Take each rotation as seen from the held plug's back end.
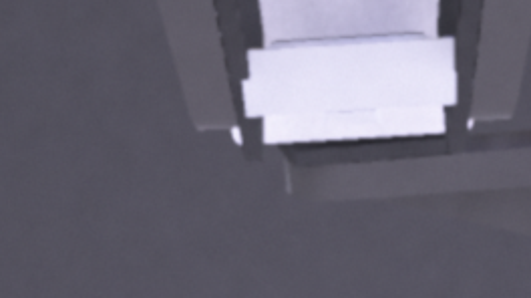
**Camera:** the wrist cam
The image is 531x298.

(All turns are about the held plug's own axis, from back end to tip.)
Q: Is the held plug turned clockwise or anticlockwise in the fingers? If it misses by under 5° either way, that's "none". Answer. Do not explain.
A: none
